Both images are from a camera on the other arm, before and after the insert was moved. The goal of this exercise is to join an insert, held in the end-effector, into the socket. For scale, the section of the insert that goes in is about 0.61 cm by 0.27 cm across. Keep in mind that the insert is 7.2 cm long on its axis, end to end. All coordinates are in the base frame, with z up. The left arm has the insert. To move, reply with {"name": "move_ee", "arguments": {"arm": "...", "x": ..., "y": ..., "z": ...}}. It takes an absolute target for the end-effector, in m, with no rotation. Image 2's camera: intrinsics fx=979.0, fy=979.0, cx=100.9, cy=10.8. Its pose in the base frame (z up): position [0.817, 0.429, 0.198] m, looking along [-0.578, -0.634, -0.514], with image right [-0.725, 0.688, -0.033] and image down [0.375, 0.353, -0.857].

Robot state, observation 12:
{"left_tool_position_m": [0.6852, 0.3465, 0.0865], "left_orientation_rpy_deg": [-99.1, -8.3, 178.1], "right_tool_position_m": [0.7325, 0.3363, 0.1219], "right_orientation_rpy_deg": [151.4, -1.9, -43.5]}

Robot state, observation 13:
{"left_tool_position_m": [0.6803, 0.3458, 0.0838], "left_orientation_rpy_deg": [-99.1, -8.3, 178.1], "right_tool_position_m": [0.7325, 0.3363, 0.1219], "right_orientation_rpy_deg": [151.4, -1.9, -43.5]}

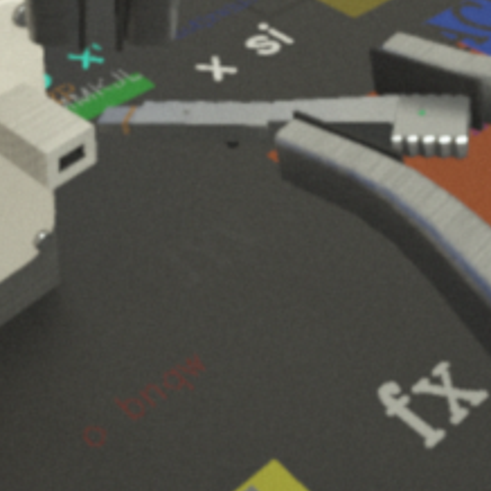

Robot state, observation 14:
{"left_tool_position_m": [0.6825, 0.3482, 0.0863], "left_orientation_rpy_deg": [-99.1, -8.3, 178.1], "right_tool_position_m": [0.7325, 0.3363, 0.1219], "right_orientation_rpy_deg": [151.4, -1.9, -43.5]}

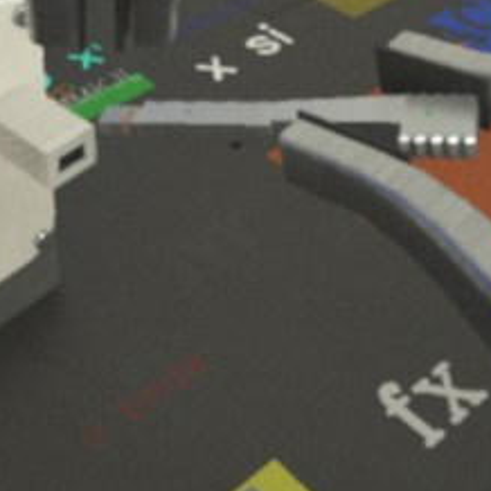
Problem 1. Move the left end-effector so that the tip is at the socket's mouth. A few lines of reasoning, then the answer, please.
Now at [0.6825, 0.3482, 0.0863]
Move by [0.0050, -0.0049, -0.0100]
x: 0.6825 + 0.0050 = 0.6875
y: 0.3482 - 0.0049 = 0.3433
z: 0.0863 - 0.0100 = 0.0763
Answer: {"name": "move_ee", "arguments": {"arm": "left", "x": 0.6875, "y": 0.3433, "z": 0.0763}}
